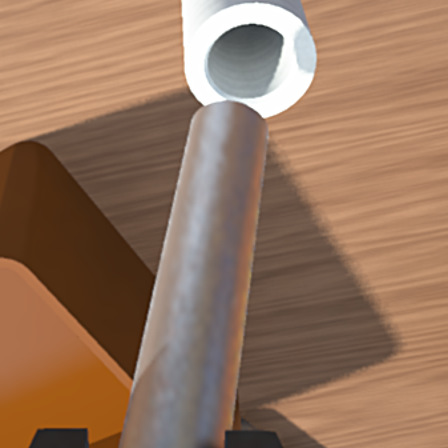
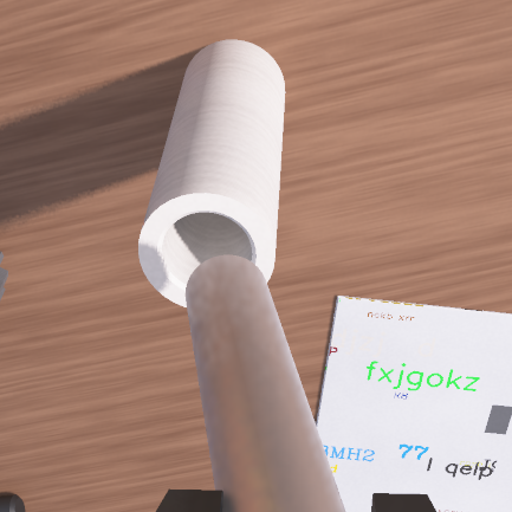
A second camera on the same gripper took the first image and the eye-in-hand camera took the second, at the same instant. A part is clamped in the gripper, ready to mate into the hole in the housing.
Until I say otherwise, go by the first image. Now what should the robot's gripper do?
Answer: Tilt the part's back end 11.4° to the right and 7.7° toward the viewer, pivoting on its tip. Shift the part 4 mm to the right and 2 mm toward the viewer. Then guide it straight in.
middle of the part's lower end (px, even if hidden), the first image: (230, 123)
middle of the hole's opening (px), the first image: (250, 64)
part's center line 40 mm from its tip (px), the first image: (188, 366)
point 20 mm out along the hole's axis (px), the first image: (263, 136)
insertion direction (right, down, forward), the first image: [0.01, -0.57, 0.82]
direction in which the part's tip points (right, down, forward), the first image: [0.18, -0.69, 0.70]
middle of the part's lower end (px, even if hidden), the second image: (225, 289)
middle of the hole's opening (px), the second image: (206, 254)
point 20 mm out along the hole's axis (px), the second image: (193, 333)
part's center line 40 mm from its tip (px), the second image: (264, 445)
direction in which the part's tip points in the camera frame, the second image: [-0.16, -0.44, 0.88]
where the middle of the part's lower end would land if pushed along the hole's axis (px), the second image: (231, 240)
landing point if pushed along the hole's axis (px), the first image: (225, 77)
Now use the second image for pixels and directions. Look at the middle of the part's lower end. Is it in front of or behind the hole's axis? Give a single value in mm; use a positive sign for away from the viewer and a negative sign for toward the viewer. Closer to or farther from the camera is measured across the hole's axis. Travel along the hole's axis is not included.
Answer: -3
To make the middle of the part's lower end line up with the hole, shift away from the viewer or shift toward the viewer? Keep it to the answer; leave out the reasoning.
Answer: away
